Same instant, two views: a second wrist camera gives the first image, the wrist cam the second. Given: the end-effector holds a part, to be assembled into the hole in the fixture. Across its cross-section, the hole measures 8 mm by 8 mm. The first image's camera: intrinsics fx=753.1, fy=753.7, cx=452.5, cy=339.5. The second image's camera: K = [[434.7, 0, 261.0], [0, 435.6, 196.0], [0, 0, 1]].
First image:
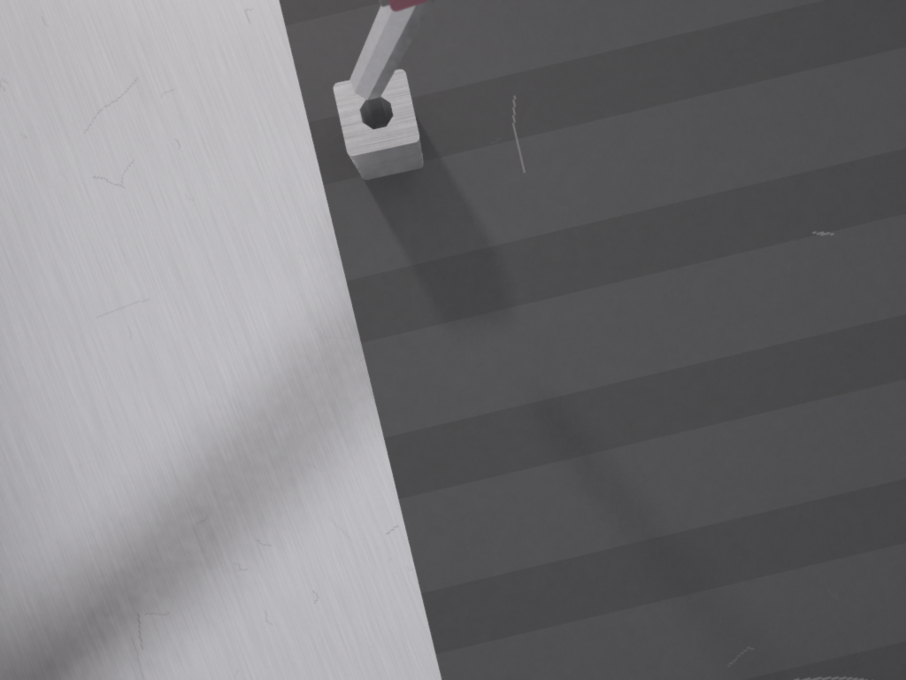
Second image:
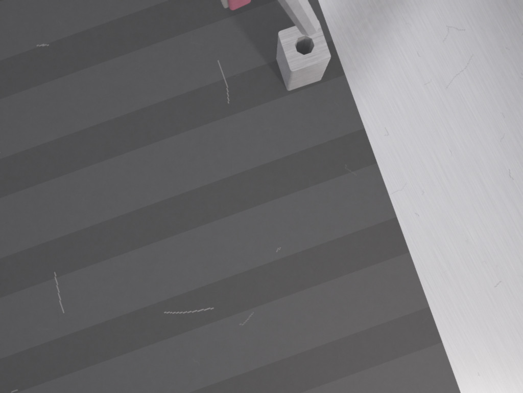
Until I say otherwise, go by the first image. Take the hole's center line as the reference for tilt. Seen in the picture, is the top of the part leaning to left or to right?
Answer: right
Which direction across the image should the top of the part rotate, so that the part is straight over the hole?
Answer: Left
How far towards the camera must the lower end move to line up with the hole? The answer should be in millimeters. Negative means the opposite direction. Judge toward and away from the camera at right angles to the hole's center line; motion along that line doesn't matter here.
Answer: 0
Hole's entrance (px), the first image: [376, 112]
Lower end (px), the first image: [368, 82]
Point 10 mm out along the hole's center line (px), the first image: [372, 100]
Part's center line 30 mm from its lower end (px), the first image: [398, 21]
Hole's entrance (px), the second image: [304, 45]
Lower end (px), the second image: [309, 25]
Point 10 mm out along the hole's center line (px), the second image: [306, 36]
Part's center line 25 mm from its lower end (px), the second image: [295, 3]
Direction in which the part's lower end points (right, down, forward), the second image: [0.28, -0.08, 0.96]
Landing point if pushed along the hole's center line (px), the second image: [304, 46]
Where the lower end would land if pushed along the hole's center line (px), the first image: [377, 110]
